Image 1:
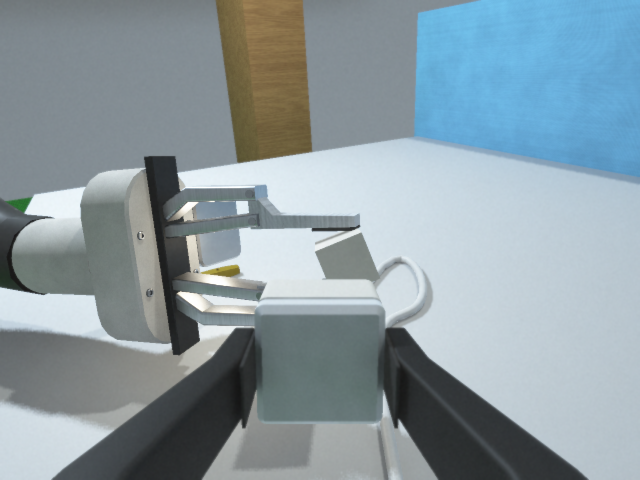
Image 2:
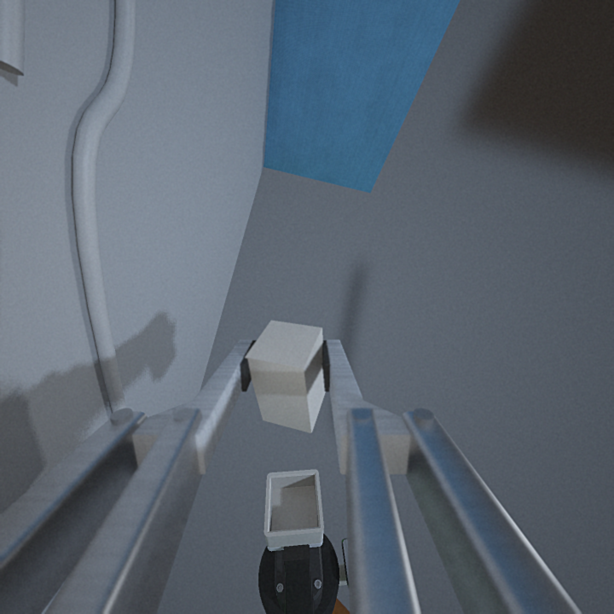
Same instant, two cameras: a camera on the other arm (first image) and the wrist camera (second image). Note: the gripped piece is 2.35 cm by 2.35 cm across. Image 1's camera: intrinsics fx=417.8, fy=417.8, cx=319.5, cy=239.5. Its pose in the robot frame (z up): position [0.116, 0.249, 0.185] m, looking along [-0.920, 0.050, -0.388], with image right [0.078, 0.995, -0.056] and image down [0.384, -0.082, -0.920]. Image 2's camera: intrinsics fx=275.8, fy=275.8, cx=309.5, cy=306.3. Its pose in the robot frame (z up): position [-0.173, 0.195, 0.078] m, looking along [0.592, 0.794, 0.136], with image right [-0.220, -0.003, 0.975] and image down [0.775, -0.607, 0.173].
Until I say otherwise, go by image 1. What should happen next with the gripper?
Tilt the gripped piece's rear end 4° closer to the camera, pivoting on its tip. Turn it 22° counterclockwise, as seen from its rear end. Shift the gripped piece 13.2 mm left and 1.7 mm farther from the camera. Then push it straight in.
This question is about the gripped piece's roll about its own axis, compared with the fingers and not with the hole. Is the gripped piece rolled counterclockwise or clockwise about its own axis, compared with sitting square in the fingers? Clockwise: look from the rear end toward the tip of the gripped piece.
Clockwise
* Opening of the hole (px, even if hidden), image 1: (319, 331)
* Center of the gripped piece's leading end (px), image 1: (347, 265)
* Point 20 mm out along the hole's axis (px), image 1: (319, 308)
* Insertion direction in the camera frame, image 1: [0.00, 0.18, -0.98]
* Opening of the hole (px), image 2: (293, 500)
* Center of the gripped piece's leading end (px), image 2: (295, 404)
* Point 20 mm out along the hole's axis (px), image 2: (292, 483)
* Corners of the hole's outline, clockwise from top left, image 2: (271, 477), (314, 473), (318, 526), (269, 530)
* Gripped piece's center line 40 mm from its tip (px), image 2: (285, 342)
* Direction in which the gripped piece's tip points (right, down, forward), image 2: [0.07, 0.82, 0.56]
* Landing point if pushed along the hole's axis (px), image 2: (298, 476)
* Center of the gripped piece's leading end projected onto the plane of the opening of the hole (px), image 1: (362, 320)
